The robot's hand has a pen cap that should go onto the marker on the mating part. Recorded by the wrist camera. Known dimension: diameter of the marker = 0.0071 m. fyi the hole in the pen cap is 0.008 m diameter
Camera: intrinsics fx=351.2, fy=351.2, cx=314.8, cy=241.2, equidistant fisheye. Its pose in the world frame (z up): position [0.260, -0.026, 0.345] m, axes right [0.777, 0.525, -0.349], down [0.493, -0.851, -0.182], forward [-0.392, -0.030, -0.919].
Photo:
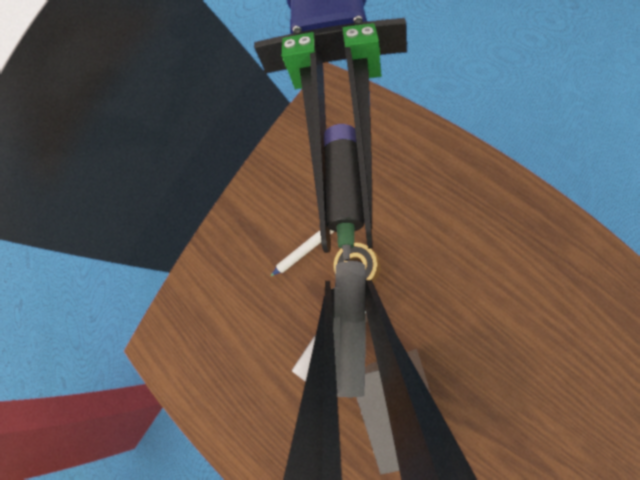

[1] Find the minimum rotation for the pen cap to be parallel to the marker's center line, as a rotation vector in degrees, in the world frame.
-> [-1, 0, 2]
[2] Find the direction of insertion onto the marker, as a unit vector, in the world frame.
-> [-0.60, 0.79, -0.15]
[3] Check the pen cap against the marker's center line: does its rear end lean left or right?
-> left
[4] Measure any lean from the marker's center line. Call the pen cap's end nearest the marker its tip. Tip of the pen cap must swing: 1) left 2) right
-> 1
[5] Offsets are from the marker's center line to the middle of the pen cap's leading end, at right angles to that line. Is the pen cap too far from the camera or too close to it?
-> Too far from the camera, by 2.0 mm.
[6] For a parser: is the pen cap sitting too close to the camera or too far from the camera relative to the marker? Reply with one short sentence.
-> It is too far from the camera.
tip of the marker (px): (346, 260)
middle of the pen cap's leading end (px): (350, 264)
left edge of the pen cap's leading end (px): (335, 265)
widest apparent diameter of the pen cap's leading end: 30 px
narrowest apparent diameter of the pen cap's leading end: 8 px
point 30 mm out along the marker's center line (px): (348, 339)
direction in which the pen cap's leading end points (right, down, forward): [0.03, -0.95, 0.32]
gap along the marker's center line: 1.4 mm
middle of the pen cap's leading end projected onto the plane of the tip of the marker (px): (350, 261)
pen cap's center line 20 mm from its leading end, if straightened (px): (352, 316)
